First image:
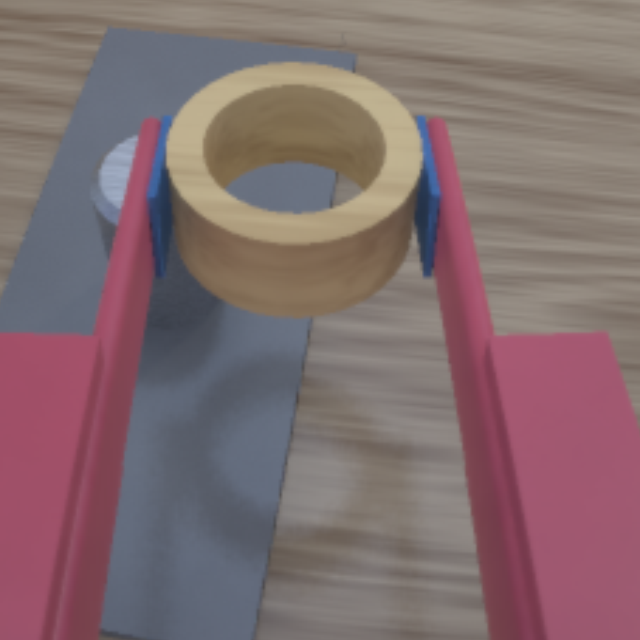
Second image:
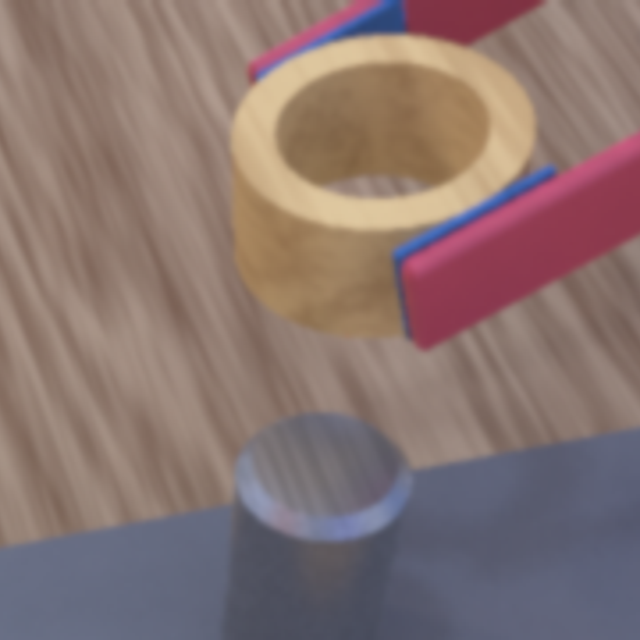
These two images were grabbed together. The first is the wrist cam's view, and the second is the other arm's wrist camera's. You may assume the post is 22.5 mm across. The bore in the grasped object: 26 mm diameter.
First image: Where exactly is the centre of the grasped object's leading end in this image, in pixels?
[293, 222]

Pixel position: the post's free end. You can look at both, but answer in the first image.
[151, 172]

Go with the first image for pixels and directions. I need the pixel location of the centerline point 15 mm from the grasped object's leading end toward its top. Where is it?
[294, 153]

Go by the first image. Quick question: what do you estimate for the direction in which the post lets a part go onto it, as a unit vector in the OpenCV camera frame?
[0.00, 0.66, 0.75]

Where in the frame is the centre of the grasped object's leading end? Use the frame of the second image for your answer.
[374, 241]

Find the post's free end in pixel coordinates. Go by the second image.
[324, 463]

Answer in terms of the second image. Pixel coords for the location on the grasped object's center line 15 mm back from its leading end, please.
[380, 140]

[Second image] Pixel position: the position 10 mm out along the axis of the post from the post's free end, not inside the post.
[333, 403]

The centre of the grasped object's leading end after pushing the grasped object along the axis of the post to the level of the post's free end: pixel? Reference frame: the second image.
[364, 304]

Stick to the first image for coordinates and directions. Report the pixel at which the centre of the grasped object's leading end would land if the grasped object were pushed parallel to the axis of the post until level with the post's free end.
[293, 260]

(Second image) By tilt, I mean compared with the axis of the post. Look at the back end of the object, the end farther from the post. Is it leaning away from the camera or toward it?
Toward it

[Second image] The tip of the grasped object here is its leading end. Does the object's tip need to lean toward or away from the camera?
It needs to lean toward the camera.

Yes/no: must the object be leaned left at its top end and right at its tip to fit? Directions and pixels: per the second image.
no

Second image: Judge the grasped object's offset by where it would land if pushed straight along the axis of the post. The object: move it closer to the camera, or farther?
Closer

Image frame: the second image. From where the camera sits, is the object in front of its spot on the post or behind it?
behind

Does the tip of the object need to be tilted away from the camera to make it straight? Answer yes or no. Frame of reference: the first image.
yes

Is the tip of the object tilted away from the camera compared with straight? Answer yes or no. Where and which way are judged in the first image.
no

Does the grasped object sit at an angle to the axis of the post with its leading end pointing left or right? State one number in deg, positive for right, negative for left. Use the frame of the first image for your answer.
-1
